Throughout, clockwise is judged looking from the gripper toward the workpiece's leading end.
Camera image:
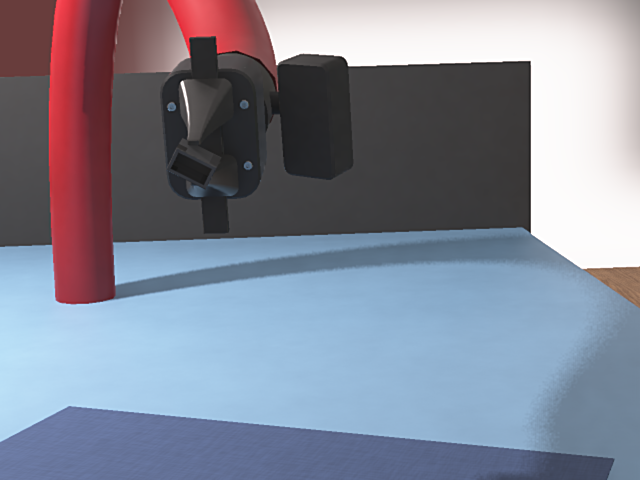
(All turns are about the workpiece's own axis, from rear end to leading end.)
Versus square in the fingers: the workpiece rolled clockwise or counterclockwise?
counterclockwise
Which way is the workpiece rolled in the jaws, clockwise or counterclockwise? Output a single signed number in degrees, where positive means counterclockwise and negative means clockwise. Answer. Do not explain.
29
